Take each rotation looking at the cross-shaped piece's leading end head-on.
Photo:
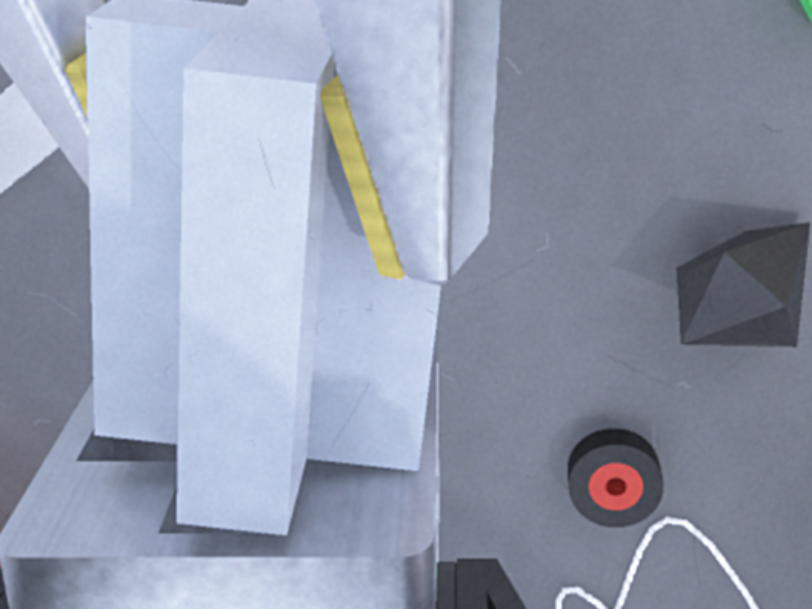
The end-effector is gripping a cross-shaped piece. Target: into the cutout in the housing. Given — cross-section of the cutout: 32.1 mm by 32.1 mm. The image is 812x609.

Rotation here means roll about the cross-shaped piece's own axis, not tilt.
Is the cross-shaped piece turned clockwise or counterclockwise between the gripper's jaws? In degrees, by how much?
Clockwise, 32°
